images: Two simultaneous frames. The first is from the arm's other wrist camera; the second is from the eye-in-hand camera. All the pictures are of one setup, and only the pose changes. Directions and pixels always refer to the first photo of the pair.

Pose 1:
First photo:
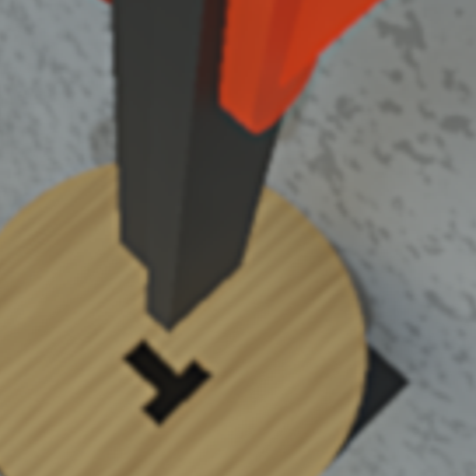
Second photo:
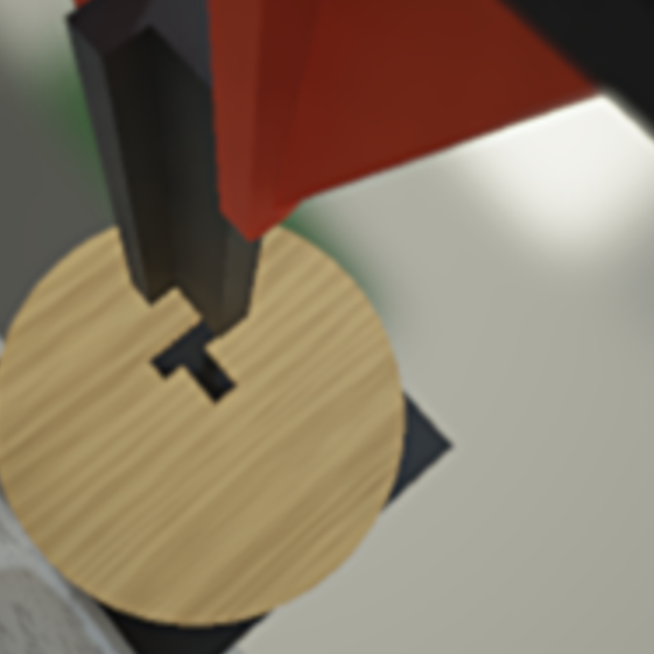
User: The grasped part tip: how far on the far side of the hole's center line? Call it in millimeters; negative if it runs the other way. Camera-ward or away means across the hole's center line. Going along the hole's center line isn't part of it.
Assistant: 0
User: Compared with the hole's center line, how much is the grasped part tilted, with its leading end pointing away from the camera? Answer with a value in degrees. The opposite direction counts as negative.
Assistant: 0
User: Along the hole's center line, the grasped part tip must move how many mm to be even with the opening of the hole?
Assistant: Hard to tell at this size: probably 54 to 78 mm. A closer look would settle it.

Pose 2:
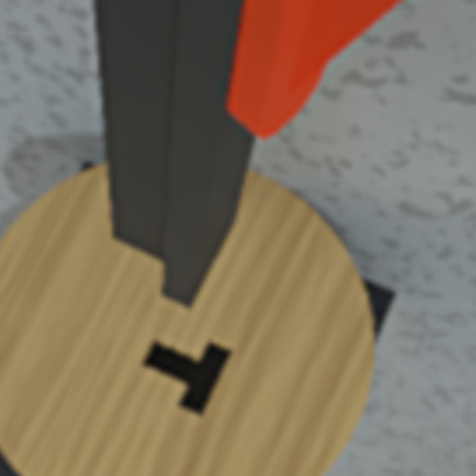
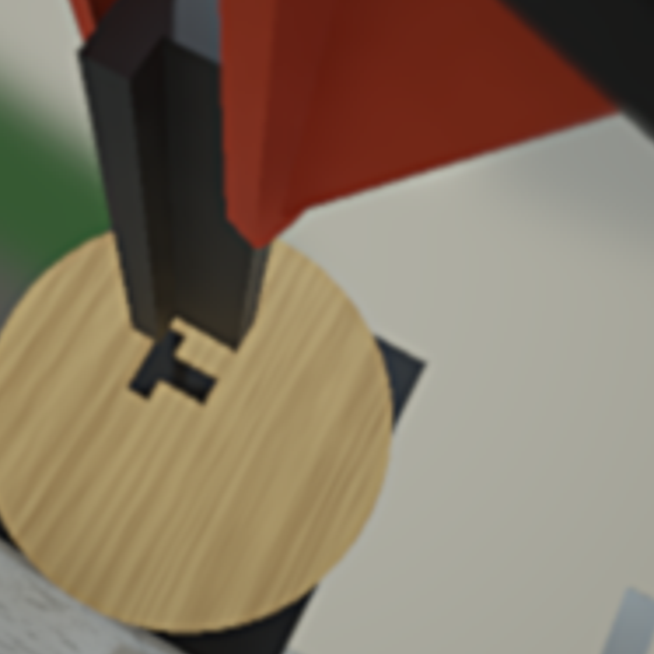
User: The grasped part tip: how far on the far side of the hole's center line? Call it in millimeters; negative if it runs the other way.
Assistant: 2
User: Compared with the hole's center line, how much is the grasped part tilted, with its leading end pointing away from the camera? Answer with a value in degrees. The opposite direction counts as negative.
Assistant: 3
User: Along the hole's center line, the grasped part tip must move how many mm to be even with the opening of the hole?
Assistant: Hard to tell at this size: probably 56 to 80 mm. A closer look would settle it.

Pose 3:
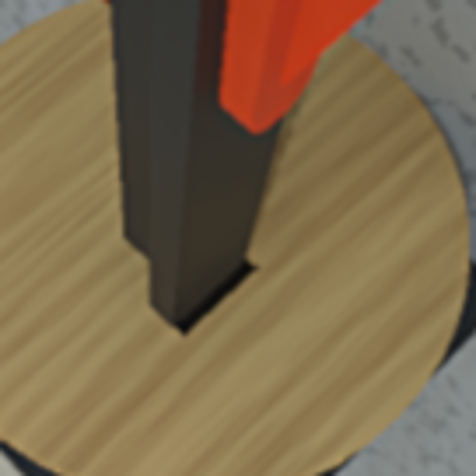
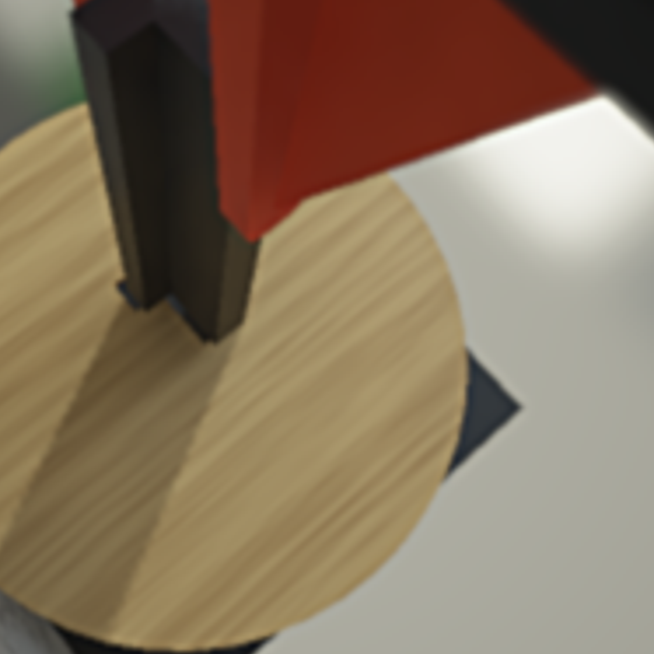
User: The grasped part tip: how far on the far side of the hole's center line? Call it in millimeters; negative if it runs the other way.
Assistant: 1
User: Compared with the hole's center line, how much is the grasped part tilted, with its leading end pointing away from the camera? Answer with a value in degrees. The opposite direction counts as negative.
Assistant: 1
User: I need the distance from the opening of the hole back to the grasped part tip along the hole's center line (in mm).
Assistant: 0 mm
